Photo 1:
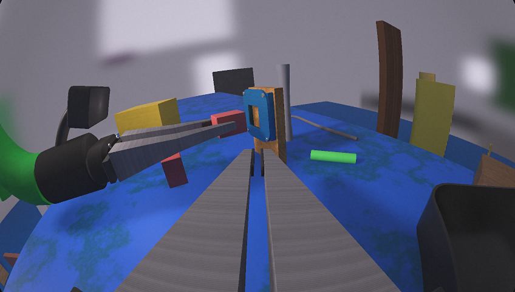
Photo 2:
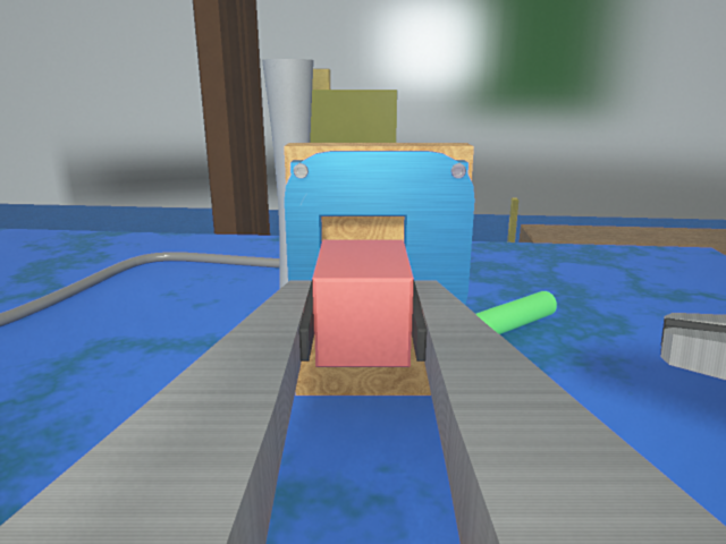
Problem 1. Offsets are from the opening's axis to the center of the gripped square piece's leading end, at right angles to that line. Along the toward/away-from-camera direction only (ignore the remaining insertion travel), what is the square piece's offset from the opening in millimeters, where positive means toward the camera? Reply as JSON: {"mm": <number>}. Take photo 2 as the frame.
{"mm": -1.4}

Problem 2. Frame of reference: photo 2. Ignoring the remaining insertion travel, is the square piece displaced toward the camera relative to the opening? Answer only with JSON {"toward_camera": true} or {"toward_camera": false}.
{"toward_camera": false}

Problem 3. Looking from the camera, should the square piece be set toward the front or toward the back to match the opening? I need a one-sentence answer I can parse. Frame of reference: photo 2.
It should be set toward the front.
